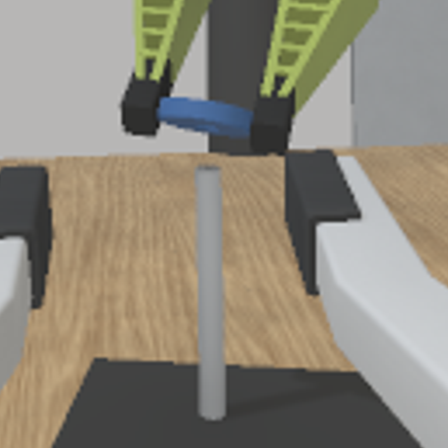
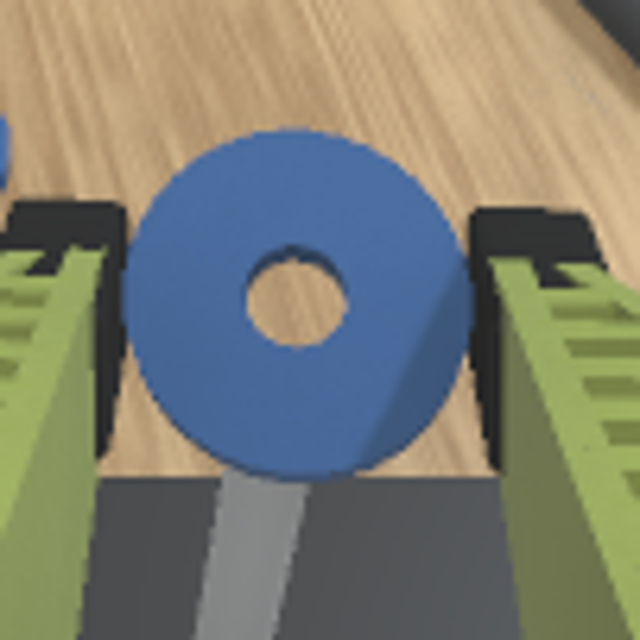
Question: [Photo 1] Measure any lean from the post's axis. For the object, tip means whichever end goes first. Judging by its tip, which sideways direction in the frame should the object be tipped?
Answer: Right
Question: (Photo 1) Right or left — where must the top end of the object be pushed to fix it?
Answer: It must be pushed to the left.
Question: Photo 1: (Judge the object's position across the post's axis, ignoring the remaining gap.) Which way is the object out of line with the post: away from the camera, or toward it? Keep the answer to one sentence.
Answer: It is out of line toward the camera.
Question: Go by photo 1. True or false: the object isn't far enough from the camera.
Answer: True
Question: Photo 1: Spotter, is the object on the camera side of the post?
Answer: Yes
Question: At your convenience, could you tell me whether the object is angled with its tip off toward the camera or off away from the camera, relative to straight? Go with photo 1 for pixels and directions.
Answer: Toward
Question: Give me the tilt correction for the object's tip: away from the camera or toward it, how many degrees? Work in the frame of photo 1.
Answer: Away from the camera, 19°
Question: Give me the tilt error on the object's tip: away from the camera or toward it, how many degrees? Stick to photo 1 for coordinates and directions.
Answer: Toward the camera, 19°
